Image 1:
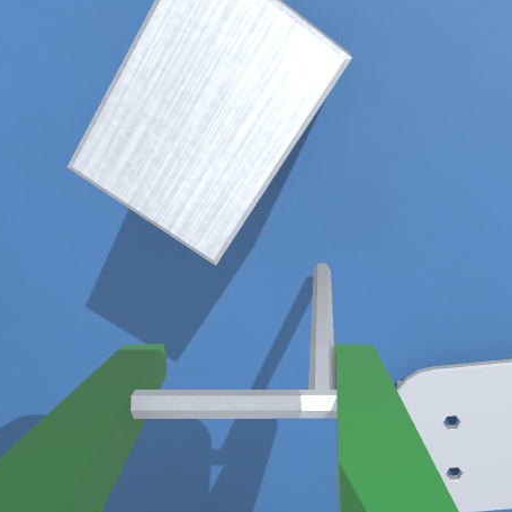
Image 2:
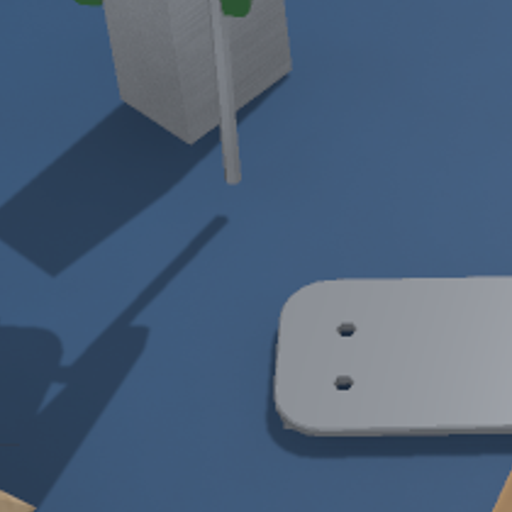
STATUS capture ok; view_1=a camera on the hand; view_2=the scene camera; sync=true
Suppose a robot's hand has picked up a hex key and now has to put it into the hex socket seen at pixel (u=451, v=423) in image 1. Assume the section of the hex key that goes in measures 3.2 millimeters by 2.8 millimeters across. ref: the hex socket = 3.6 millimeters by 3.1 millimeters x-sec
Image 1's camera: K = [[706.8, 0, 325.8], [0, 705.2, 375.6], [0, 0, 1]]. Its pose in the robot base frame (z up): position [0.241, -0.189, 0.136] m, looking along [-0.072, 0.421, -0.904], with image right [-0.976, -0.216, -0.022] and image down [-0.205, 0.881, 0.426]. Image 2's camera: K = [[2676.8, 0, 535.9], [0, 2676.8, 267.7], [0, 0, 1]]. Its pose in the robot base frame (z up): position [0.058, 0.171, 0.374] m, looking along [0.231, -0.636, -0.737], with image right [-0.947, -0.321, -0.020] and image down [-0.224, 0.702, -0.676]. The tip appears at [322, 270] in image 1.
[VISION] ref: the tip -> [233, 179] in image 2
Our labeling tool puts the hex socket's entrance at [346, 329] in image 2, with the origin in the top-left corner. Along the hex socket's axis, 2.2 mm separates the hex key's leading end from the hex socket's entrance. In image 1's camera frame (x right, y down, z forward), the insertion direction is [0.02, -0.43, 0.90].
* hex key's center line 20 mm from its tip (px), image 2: [225, 102]
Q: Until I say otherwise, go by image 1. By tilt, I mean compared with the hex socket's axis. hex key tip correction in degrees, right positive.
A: 2
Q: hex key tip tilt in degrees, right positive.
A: -2
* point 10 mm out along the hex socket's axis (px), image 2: [342, 292]
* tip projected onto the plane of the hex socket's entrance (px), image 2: [234, 188]
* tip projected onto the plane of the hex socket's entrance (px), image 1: [322, 267]
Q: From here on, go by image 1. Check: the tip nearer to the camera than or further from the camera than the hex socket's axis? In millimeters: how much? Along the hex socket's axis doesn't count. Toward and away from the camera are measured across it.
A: 38 mm nearer
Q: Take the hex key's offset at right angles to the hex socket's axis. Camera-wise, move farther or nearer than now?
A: Farther
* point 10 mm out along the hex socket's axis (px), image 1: [458, 447]
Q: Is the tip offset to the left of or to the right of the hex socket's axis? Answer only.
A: left
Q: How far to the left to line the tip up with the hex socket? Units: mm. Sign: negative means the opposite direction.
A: -21
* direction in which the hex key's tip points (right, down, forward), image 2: [-0.01, 0.70, 0.71]
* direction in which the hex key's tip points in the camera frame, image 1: [-0.01, -0.39, 0.92]
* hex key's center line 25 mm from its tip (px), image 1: [322, 310]
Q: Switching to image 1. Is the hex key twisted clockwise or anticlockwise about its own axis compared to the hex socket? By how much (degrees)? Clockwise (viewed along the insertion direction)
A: 7° clockwise
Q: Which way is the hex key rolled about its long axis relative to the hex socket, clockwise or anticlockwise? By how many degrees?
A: 7° clockwise
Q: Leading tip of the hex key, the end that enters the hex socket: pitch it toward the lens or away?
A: Toward the lens
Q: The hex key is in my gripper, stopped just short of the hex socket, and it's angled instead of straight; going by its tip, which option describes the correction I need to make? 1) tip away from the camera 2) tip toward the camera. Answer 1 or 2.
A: 2
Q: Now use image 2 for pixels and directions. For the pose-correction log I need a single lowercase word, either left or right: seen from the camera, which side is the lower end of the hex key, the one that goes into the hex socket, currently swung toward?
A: left
